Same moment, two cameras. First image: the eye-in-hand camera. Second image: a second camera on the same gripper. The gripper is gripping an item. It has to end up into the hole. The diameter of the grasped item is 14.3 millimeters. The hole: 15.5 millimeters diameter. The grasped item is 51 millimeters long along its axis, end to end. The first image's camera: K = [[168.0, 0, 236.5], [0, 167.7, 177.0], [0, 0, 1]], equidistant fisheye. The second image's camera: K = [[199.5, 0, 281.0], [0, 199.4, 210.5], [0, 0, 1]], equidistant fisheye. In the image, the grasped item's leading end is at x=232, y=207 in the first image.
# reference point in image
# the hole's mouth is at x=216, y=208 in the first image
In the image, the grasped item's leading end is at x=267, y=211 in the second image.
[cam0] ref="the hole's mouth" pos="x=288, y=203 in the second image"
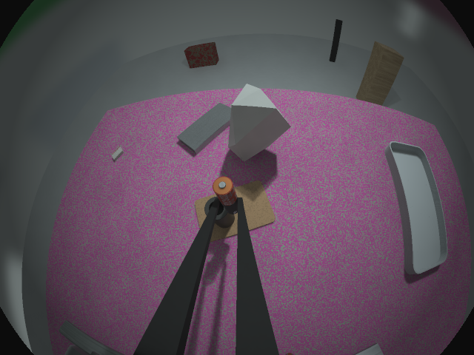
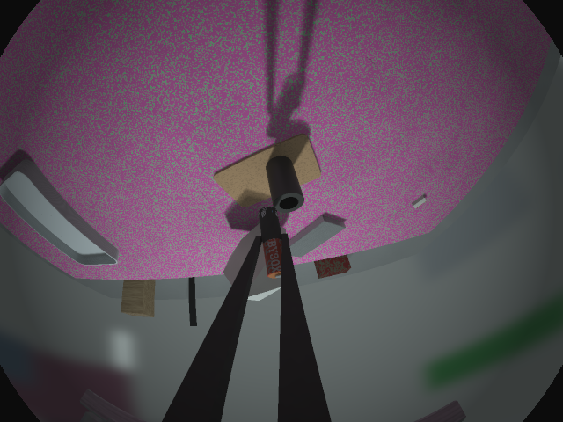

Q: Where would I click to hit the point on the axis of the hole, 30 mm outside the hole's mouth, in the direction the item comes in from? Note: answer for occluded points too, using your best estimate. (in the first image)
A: x=207, y=197
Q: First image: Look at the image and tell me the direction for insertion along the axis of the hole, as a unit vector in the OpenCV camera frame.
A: [0.12, 0.46, 0.88]
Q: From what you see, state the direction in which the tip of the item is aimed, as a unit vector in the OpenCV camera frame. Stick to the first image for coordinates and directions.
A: [0.12, 0.46, 0.88]
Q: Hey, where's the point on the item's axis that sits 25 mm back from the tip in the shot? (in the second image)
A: x=272, y=240
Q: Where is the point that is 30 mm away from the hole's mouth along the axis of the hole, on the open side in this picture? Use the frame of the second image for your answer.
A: x=297, y=237
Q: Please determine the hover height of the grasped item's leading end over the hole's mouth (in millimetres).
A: 4.6
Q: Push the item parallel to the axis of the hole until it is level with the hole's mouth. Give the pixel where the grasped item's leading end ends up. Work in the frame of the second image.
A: x=266, y=207
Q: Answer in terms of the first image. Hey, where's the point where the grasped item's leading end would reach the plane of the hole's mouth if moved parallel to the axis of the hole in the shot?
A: x=233, y=208
